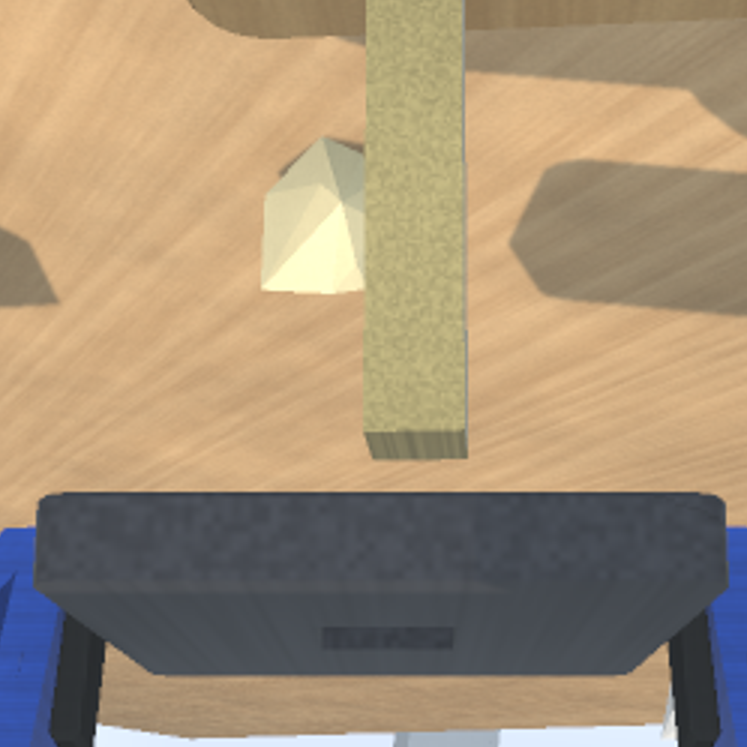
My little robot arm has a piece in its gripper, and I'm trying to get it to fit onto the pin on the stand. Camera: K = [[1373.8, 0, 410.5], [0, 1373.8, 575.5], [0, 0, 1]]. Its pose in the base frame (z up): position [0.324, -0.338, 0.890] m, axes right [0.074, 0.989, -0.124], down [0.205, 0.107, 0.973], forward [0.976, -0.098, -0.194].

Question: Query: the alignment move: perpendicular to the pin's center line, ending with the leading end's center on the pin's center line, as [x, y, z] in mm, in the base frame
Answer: [11.2, 1.4, -0.2]
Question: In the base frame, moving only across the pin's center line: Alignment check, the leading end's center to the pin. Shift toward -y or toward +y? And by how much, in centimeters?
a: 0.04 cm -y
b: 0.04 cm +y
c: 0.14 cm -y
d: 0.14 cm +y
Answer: d
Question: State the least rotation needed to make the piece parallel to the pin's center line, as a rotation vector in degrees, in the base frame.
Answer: [0, 0, 0]
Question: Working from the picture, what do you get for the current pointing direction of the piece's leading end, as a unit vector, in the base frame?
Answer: [0.00, -0.12, -0.99]
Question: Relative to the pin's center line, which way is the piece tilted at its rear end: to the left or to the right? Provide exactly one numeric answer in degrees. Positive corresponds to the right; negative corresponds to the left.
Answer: 0
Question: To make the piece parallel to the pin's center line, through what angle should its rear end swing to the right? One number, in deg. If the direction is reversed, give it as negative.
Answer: 0
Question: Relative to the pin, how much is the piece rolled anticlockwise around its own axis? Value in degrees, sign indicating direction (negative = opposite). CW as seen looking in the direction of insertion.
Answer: -4
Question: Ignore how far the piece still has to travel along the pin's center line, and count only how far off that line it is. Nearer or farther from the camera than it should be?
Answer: nearer
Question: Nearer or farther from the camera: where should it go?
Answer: farther
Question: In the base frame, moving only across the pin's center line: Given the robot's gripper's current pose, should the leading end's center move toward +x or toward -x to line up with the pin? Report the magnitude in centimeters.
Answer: +x, 1.12 cm
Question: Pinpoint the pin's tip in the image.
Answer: [417, 446]
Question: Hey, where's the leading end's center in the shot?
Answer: [386, 565]
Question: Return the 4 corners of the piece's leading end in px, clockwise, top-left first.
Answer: [29, 491], [732, 491], [625, 615], [156, 615]
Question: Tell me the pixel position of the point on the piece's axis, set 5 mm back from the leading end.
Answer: [386, 634]
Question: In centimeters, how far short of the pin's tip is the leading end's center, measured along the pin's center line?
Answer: 1.23 cm
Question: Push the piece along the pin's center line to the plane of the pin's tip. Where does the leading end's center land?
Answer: [387, 401]
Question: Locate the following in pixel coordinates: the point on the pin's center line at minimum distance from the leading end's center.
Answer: [417, 595]
